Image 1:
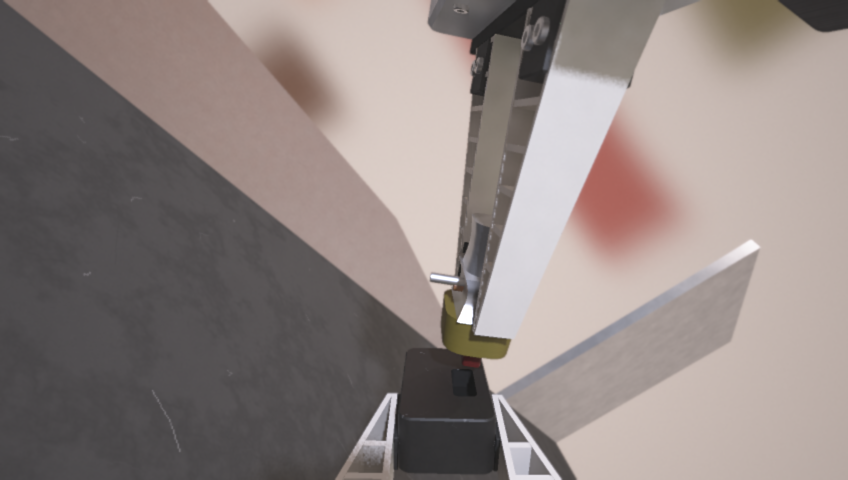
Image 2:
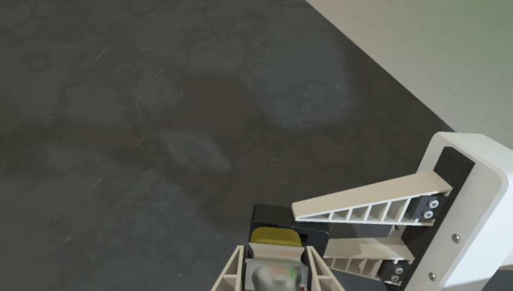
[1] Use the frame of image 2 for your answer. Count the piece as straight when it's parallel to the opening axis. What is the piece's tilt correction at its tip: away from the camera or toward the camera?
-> The tip needs 8° toward the camera.
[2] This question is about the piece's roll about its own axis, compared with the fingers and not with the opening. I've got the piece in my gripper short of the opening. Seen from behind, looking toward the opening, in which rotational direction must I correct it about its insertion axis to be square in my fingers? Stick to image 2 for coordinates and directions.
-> Counter-clockwise
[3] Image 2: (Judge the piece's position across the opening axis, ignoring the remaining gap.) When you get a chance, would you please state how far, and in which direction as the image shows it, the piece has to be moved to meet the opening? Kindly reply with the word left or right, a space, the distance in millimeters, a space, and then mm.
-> right 10.8 mm
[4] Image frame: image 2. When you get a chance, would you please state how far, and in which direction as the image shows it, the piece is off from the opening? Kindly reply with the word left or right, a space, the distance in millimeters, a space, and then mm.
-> left 10.8 mm
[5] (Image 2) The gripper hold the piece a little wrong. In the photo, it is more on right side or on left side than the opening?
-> Left side
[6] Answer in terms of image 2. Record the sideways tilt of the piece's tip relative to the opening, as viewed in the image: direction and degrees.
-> Left, 5°
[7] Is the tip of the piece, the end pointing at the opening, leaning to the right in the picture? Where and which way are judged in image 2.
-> No
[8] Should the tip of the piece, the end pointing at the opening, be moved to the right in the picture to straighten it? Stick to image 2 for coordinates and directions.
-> Yes
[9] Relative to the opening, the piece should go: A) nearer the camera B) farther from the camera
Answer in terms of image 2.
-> B
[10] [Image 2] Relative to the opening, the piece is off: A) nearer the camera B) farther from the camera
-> A
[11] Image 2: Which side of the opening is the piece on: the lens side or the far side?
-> the lens side
